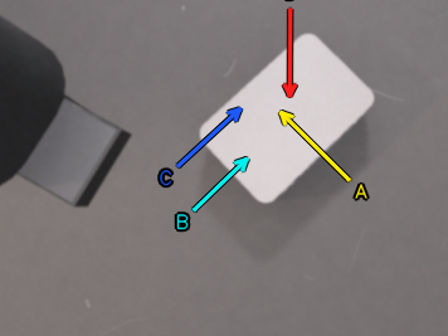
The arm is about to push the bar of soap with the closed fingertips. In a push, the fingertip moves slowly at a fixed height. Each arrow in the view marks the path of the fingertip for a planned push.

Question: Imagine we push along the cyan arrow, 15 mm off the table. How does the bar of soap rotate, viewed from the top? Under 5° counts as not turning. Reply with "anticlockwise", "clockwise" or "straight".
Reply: straight
